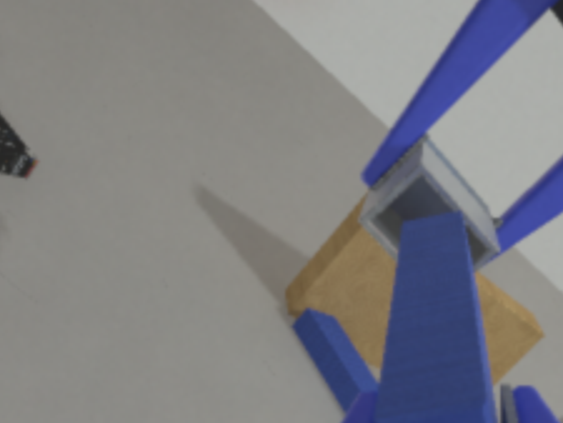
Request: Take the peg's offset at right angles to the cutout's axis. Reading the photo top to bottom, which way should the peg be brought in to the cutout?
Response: Toward the top
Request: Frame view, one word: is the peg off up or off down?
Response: down
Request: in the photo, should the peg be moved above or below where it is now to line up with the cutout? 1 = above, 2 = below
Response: 1
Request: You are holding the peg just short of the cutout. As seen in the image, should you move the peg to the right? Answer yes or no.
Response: No
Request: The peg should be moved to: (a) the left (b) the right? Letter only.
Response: a
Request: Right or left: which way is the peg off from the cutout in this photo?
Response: It's off to the right.
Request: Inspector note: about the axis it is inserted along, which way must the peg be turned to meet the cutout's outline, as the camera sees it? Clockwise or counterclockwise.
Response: counterclockwise
